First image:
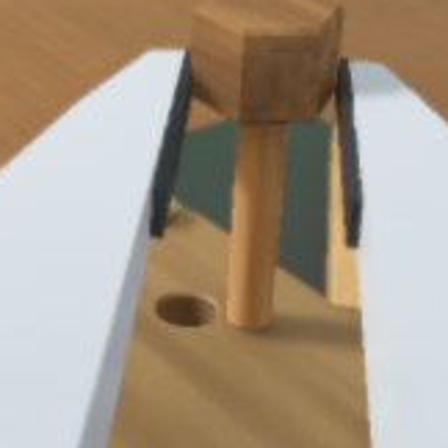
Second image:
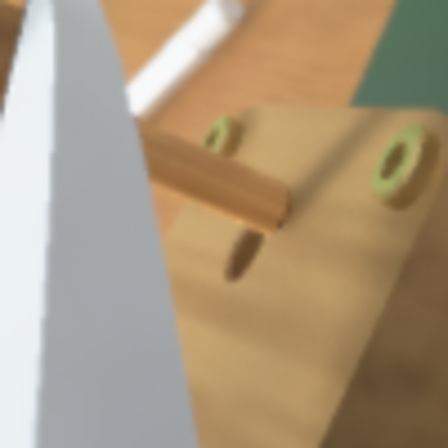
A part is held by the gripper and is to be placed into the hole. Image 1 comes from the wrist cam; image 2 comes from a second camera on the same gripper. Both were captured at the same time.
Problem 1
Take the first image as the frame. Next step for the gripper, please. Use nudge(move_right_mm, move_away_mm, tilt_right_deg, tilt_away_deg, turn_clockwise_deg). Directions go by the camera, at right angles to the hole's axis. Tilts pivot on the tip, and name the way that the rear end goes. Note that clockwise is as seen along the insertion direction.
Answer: nudge(-6.8, 1.7, 3, 5, 0)
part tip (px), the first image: (249, 320)
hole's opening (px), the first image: (187, 308)
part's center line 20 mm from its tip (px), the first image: (260, 152)
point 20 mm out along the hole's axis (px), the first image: (206, 135)
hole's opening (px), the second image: (246, 246)
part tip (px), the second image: (282, 211)
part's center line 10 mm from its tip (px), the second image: (185, 169)
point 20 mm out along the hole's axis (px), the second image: (60, 144)
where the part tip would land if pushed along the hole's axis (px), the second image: (285, 213)
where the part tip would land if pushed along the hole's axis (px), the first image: (248, 322)
